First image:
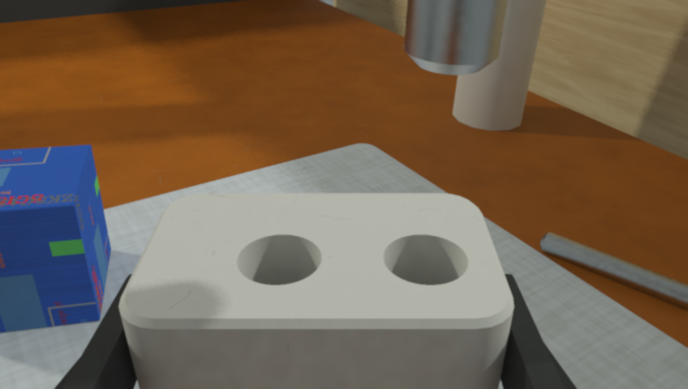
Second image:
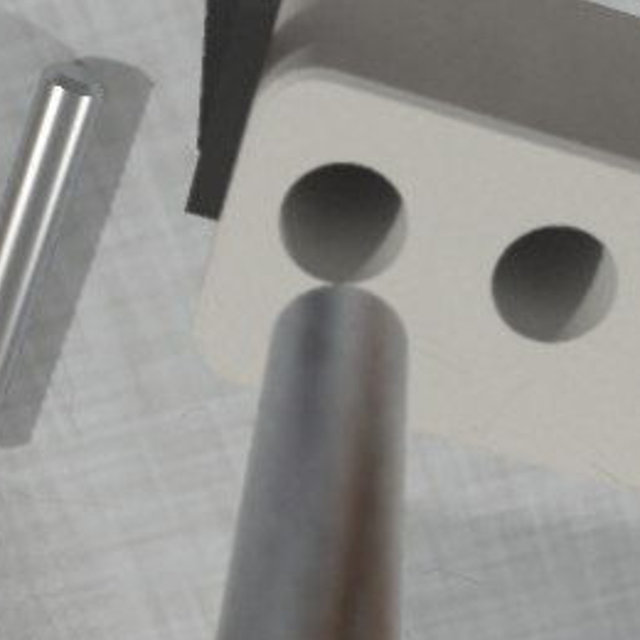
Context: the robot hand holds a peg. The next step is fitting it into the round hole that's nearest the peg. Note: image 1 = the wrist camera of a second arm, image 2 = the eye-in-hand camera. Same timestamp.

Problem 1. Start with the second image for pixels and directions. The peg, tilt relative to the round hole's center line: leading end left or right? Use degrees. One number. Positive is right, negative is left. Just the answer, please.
+2
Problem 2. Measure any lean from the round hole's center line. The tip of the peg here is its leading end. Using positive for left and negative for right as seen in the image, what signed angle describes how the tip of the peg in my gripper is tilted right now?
-2°
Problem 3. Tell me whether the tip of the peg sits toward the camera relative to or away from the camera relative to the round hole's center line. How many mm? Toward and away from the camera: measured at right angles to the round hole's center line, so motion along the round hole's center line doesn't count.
2 mm toward
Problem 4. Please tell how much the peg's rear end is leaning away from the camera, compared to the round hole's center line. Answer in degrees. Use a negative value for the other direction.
0
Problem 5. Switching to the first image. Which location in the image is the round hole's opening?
[425, 258]
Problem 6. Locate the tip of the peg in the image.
[449, 64]
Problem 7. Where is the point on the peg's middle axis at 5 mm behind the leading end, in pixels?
[453, 29]
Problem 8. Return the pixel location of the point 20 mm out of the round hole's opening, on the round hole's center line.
[434, 157]
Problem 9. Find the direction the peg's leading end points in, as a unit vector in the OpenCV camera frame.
[-0.03, 0.86, 0.50]
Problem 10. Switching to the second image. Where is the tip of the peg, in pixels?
[340, 340]
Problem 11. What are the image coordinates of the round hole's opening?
[343, 224]
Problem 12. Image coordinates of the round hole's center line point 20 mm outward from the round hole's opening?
[342, 294]
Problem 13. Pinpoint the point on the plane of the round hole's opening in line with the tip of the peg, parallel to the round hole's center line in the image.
[342, 207]
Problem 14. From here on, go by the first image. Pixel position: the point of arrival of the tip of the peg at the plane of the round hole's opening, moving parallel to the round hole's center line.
[430, 265]
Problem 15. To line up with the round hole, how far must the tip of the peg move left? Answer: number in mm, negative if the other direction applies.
+1
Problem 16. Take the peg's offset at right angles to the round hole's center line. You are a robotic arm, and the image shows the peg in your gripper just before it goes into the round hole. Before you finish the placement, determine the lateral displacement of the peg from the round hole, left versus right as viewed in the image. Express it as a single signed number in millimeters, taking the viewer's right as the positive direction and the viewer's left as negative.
+1 mm
